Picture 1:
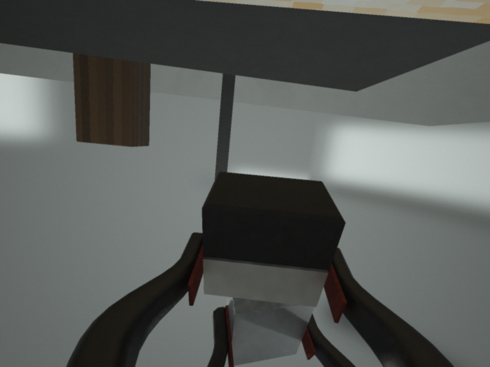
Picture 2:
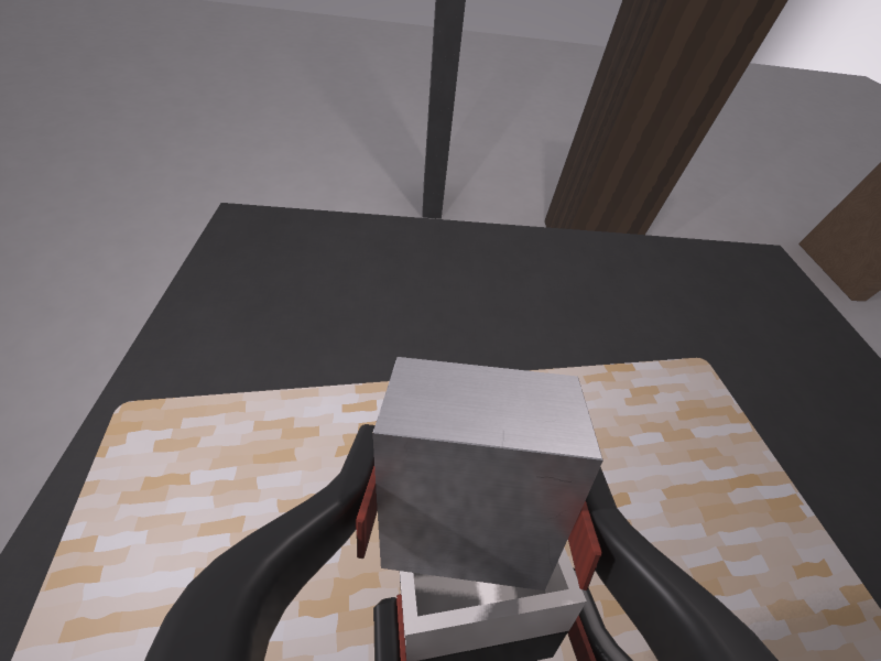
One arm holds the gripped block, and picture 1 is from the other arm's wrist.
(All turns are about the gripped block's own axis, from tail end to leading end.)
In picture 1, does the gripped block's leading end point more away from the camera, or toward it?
Toward
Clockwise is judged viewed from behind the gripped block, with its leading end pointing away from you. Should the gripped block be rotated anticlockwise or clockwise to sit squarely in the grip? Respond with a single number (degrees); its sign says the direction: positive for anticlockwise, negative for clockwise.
0
